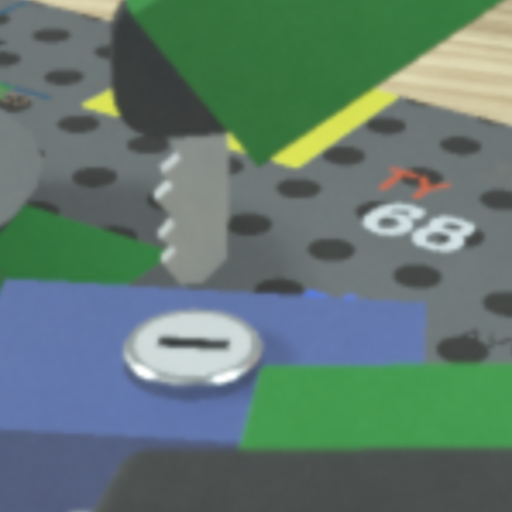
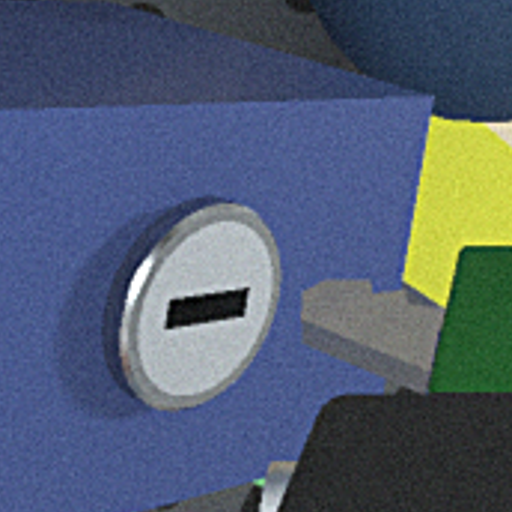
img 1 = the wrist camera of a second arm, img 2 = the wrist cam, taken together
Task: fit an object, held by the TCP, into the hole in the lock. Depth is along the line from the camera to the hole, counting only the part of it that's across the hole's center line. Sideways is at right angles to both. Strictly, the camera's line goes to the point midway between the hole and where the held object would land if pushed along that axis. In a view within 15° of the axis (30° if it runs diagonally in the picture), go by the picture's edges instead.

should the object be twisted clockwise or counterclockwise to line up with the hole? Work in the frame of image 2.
clockwise

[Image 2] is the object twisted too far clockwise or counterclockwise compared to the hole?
counterclockwise

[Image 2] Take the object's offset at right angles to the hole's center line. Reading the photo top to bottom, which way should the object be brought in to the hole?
Toward the bottom

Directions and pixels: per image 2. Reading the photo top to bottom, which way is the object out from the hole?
Toward the top

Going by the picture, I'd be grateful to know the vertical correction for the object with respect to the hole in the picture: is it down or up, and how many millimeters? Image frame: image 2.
Down, 3.8 mm
